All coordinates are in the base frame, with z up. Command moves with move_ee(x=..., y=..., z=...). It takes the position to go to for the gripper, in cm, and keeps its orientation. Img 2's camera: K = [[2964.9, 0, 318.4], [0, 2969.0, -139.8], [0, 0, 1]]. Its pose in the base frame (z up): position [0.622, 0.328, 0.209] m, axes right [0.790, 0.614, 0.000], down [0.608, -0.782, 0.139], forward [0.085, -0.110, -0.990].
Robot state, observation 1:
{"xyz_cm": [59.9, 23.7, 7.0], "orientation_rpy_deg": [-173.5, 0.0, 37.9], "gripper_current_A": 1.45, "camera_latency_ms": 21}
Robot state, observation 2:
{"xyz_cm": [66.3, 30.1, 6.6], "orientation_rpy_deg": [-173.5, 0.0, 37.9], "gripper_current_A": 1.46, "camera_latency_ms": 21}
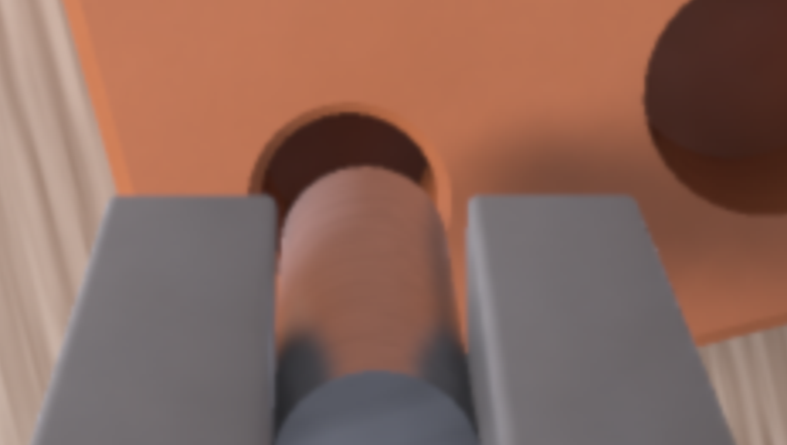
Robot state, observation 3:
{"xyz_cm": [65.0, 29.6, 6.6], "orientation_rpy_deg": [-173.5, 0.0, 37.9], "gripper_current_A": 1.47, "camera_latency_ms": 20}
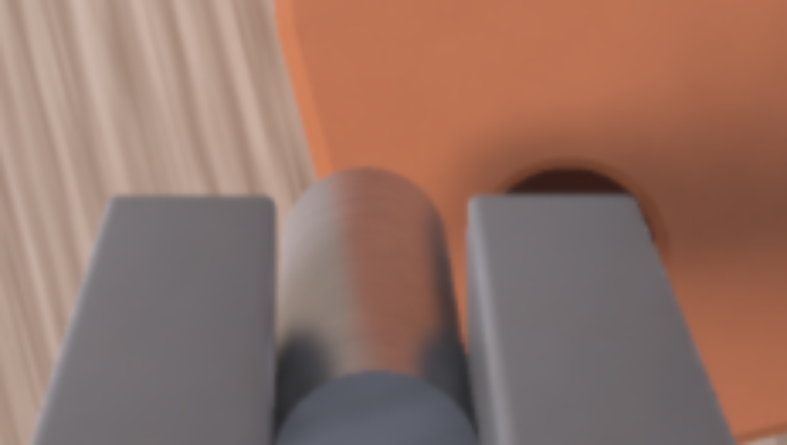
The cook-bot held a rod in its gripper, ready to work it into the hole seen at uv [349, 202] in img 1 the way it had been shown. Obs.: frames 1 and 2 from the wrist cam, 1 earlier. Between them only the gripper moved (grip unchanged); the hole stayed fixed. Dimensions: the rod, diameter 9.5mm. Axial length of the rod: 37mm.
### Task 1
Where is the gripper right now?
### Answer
[65.0, 29.6, 6.6]
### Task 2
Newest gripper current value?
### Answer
1.47 A
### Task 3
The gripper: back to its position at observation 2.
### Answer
move_ee(x=66.3, y=30.1, z=6.6)
